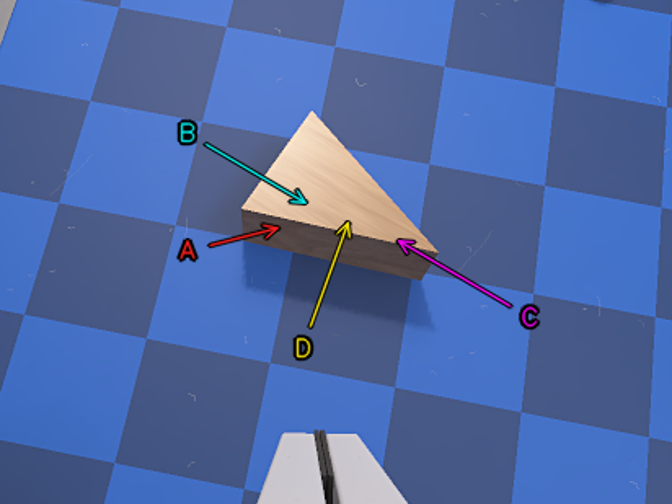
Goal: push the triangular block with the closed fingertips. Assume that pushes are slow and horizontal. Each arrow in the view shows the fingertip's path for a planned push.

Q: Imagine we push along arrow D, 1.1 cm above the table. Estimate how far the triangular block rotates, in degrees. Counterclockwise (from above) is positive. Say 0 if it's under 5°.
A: 25
